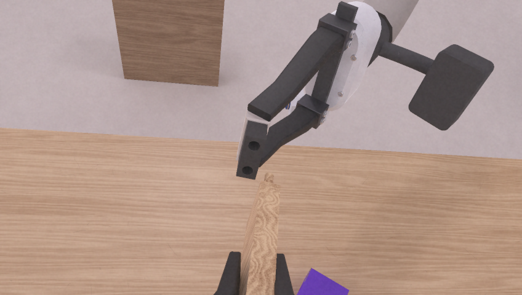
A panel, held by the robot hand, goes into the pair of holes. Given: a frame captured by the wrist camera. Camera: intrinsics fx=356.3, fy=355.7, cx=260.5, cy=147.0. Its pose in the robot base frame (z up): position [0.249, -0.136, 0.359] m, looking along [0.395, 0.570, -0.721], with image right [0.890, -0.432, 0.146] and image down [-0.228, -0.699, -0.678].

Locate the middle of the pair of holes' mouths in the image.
[250, 158]
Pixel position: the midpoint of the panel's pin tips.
[265, 187]
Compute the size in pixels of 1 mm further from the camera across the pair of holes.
1.4
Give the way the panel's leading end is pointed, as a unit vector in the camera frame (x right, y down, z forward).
[0.08, -0.54, 0.84]
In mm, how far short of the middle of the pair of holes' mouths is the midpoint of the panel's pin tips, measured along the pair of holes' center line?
3 mm
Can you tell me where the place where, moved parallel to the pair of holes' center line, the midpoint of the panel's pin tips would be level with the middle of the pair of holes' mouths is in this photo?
[265, 183]
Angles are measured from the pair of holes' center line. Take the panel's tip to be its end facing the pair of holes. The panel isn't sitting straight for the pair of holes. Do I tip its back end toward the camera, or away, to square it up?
Away
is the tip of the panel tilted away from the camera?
yes
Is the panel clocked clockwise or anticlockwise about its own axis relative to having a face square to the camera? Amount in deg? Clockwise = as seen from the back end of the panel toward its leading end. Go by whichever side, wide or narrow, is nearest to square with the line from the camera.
clockwise, 10 degrees
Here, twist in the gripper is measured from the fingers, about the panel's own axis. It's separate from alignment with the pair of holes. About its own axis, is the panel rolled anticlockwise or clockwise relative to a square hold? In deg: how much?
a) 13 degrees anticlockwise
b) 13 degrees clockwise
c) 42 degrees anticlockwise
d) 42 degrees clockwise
b
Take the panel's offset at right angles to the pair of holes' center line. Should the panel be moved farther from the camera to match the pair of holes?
No
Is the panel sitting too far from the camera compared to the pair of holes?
Yes
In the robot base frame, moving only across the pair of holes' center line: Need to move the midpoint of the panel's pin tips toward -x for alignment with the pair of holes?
yes
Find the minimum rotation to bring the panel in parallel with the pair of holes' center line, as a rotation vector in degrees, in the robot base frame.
[3, -1, 2]
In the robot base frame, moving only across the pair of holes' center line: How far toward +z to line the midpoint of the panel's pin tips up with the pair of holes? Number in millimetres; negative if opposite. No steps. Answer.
16
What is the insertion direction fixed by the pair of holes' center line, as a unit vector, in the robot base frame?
[0.49, 0.85, -0.17]
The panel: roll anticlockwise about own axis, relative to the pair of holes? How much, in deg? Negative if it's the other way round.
-2
